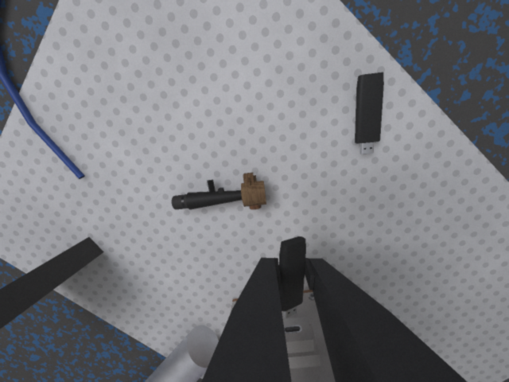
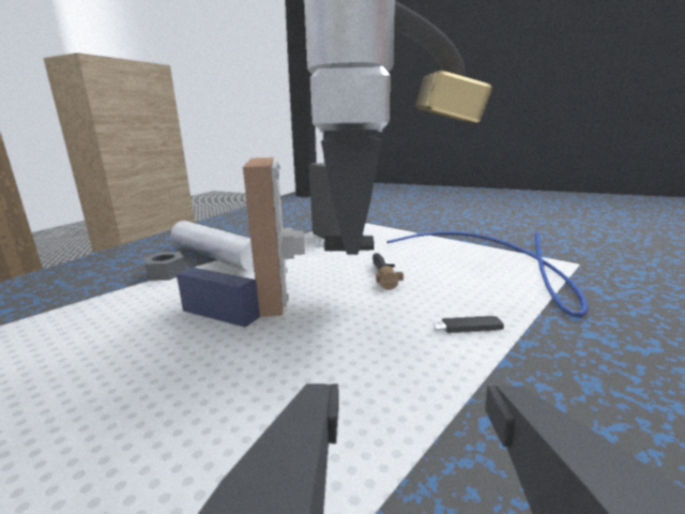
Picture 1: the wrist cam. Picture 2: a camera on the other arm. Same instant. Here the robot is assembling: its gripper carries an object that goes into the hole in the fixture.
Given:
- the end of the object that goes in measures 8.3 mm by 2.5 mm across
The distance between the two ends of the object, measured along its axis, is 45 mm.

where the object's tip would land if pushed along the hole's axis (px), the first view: (292, 326)
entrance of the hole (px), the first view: (292, 329)
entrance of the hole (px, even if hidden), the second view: (304, 242)
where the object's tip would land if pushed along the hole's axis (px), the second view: (304, 244)
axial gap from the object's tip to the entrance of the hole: 8.6 mm
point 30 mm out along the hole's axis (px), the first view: (285, 284)
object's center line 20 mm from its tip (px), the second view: (341, 243)
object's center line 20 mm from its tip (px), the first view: (291, 284)
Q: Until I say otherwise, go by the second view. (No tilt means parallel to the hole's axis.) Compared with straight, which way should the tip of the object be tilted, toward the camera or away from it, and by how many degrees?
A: Toward the camera, 9°
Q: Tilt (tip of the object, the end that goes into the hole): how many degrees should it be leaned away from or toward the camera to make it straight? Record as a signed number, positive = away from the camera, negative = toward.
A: -9°
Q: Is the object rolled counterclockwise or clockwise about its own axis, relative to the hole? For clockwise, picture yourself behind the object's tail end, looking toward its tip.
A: counterclockwise
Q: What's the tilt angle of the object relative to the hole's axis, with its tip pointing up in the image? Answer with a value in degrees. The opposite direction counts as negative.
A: 3
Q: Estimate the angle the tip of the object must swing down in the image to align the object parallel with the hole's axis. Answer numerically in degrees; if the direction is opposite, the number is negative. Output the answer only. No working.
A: 3
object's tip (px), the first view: (290, 314)
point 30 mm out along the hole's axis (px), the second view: (342, 239)
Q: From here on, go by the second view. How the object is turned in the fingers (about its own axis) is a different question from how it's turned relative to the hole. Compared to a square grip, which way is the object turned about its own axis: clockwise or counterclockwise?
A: counterclockwise
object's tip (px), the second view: (315, 243)
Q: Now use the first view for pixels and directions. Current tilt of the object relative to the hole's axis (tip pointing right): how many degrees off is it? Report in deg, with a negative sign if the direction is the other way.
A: -10
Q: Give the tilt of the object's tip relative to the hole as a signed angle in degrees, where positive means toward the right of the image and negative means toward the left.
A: -10°
